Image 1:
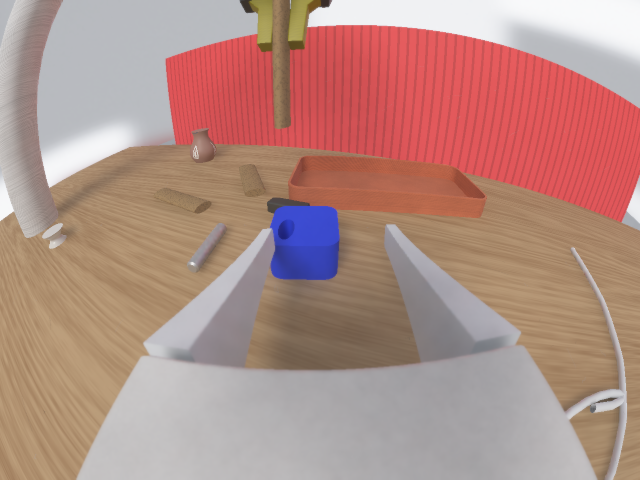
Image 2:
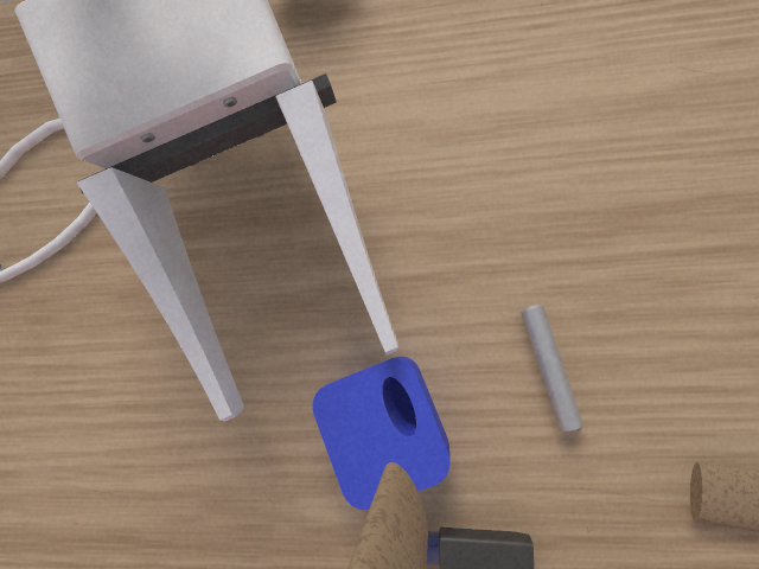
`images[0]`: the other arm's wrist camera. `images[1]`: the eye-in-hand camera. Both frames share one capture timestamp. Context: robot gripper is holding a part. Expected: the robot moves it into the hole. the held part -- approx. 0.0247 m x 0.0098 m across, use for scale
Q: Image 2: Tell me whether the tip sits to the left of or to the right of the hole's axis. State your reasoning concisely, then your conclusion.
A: Tip at (405,506), hole at (399,406)
Gap along the axis ≈ 67.1 mm
Pushed straight in, it lands at (418,448)
Its miss has a component of 19.2 px to the right
Scale that way ≈ 2.37 px/mm
Offset = 19.2 / 2.37 = 8.1 mm
So: Right
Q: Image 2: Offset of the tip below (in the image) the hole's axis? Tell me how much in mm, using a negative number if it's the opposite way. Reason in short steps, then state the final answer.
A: Tip at (405,506), hole at (399,406)
Gap along the axis ≈ 67.1 mm
Pushed straight in, it lands at (418,448)
Its miss has a component of 41.5 px toward the bottom of the picture
Scale that way ≈ 2.44 px/mm
Offset = 41.5 / 2.44 = 17.0 mm
So: +17.0
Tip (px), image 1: (282,126)
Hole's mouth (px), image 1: (286,228)
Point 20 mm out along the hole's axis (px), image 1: (284,202)
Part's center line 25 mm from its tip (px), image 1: (281,88)
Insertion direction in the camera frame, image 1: [0.00, 0.82, 0.57]
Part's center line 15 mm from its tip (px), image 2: (400,530)
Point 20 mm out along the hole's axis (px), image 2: (394,414)
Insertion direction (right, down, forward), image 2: [0.14, 0.11, 0.98]
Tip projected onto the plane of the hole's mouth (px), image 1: (287,215)
